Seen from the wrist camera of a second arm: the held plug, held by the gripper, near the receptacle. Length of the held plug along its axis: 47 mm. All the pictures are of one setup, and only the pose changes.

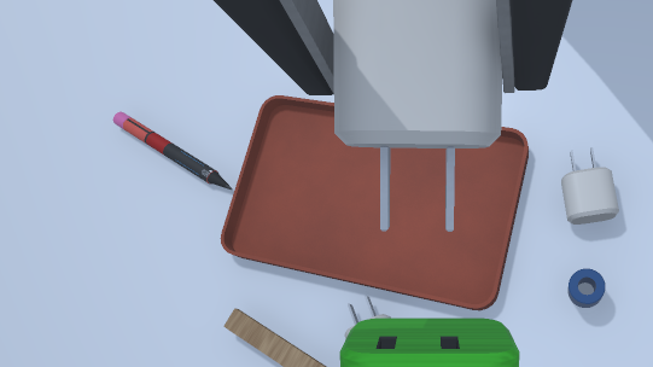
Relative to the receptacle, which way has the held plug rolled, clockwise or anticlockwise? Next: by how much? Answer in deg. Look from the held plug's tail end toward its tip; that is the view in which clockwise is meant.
0 degrees

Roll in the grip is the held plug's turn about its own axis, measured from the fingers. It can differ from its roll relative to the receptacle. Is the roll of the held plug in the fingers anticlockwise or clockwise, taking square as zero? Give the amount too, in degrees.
Anticlockwise, 10 degrees

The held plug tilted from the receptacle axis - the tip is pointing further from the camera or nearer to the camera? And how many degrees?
0 degrees

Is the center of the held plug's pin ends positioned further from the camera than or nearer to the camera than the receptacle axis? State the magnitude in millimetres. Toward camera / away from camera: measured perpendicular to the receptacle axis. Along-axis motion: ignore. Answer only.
0 mm

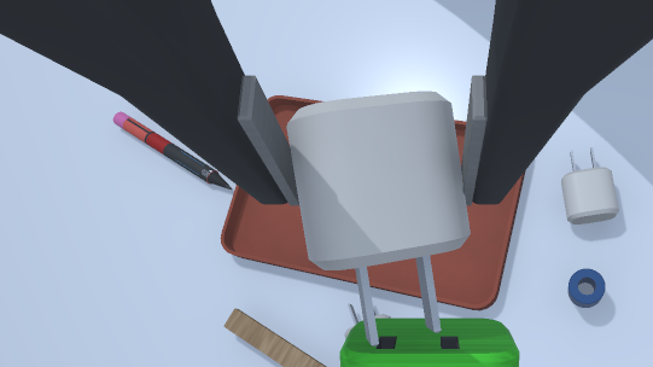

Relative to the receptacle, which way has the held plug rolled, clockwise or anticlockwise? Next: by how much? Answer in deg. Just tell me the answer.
Anticlockwise, 15 degrees

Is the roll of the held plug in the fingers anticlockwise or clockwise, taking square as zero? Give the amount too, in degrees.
Anticlockwise, 15 degrees

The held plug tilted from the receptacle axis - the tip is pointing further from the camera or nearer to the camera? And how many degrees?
Nearer, 2 degrees

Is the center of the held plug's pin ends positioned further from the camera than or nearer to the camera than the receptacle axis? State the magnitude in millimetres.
0 mm
